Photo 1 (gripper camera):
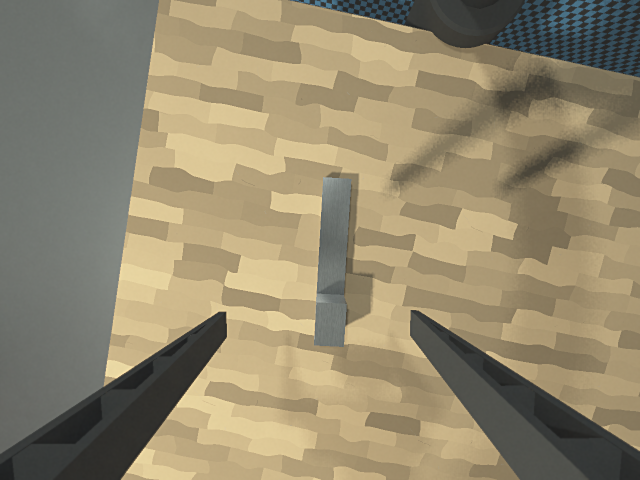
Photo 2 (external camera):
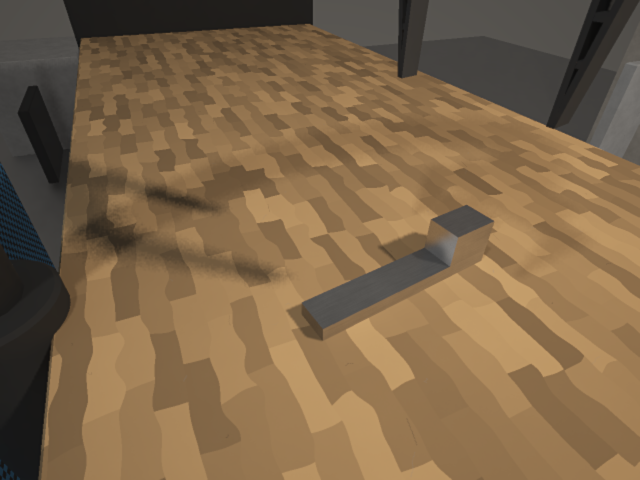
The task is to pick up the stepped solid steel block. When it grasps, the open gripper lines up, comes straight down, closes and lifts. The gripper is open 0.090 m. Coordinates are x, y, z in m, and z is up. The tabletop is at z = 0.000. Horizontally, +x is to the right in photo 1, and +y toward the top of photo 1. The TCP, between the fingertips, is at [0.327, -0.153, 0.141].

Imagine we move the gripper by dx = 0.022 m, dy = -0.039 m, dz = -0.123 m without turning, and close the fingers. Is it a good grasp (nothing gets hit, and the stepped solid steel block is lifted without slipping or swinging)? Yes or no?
Yes

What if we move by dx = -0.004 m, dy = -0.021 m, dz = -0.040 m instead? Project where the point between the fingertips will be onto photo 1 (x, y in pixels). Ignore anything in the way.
[312, 330]

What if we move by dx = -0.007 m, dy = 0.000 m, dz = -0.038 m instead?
[307, 299]
